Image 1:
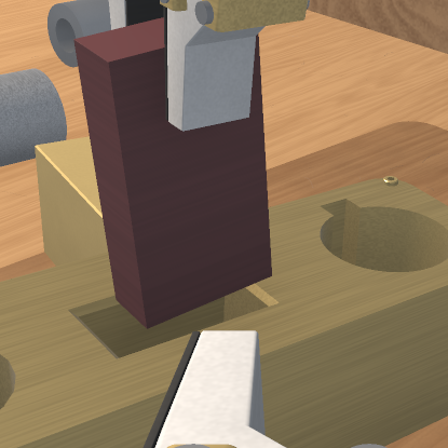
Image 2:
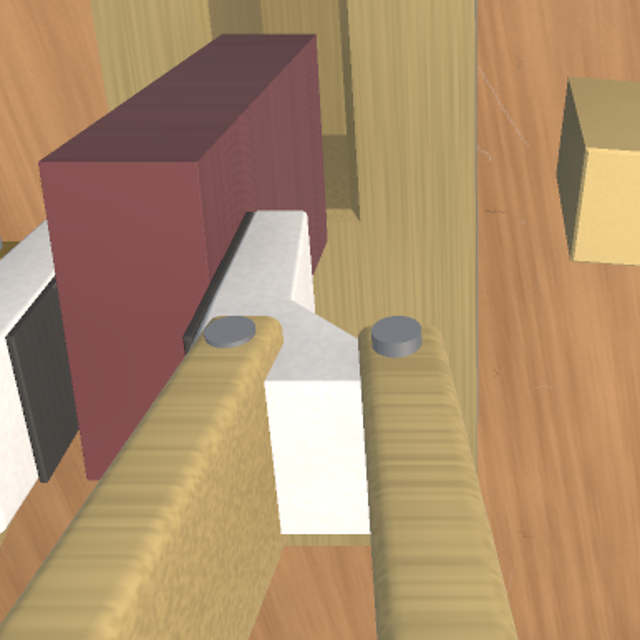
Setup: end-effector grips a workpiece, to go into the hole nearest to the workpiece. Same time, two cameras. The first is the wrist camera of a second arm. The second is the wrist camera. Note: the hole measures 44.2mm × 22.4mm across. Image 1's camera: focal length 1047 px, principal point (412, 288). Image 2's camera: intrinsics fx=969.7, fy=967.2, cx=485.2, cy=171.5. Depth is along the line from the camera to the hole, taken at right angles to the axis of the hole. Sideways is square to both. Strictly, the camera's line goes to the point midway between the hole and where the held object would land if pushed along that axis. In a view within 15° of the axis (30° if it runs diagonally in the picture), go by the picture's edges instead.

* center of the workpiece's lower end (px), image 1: (195, 287)
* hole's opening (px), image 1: (176, 306)
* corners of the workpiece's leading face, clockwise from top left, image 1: (116, 300), (239, 250), (272, 276), (147, 329)
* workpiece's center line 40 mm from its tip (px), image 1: (181, 153)
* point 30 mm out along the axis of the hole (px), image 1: (174, 204)
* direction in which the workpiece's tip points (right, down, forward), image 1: [-0.03, 0.82, 0.57]
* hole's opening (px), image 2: (279, 102)
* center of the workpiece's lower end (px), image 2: (276, 140)
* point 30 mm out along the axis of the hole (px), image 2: (240, 170)
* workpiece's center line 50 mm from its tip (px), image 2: (195, 253)
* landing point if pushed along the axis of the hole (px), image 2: (281, 132)
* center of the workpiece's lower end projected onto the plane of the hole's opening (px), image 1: (195, 300)

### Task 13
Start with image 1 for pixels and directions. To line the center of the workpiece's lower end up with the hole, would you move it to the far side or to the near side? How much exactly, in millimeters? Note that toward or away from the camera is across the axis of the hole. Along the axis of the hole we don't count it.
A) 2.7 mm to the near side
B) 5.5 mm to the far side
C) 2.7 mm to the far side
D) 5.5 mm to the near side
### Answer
A

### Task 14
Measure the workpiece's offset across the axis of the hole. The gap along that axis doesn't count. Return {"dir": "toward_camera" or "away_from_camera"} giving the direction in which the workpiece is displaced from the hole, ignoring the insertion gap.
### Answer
{"dir": "away_from_camera"}

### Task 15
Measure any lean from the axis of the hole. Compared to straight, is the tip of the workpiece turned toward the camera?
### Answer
No

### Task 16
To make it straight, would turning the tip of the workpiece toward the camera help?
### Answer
Yes

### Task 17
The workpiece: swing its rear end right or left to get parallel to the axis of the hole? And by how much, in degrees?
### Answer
right, 5 deg

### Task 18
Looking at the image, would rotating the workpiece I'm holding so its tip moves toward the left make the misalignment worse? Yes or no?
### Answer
No

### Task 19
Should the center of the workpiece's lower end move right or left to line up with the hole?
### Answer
left

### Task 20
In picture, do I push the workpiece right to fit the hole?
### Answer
No

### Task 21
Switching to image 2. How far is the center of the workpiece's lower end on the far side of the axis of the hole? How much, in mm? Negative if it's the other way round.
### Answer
5.1

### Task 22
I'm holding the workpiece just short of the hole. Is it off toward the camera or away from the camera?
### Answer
It's off away from the camera.
